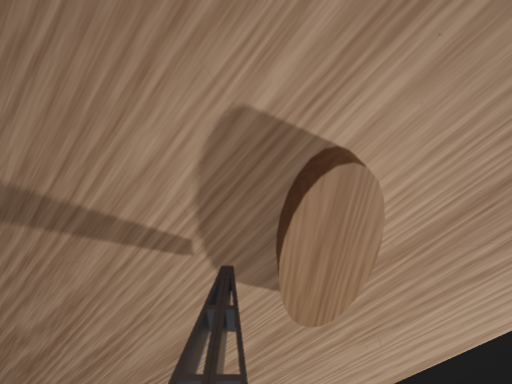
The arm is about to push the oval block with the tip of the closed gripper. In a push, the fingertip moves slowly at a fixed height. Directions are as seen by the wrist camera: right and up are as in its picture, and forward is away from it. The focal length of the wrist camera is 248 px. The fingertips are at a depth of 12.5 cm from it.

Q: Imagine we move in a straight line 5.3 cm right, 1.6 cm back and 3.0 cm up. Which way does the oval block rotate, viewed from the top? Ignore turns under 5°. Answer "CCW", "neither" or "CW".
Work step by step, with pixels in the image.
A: The push goes from (228, 273) to (344, 216).
In the image, it goes mostly right.
The center of mass is at (322, 246).
The push's line passes above the center of mass.
Pushing right, above the center of mass, turns it clockwise.
Answer: CW

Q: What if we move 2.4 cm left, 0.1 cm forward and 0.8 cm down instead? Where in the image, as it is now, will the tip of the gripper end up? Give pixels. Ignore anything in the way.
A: (181, 287)

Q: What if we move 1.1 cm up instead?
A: (228, 250)

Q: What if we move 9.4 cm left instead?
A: (41, 273)

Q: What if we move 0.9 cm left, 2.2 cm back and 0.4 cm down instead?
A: (200, 299)
